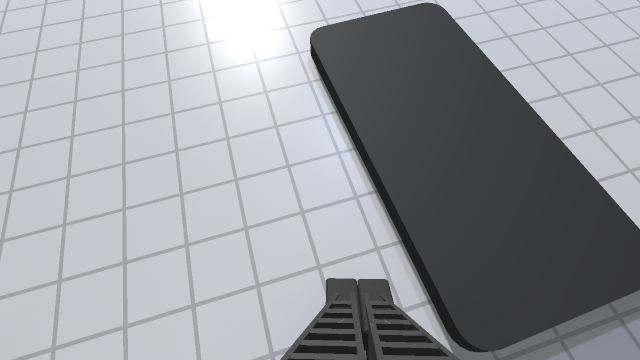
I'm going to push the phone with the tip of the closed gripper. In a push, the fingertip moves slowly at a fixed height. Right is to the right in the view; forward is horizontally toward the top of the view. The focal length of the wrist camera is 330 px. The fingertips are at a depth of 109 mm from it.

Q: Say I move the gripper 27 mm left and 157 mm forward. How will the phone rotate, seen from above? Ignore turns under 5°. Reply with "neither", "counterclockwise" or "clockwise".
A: neither

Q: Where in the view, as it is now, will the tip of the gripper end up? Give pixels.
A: (294, 2)

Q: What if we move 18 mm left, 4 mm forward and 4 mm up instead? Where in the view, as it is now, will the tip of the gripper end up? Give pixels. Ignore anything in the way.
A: (301, 272)

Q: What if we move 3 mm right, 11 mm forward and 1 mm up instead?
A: (363, 254)
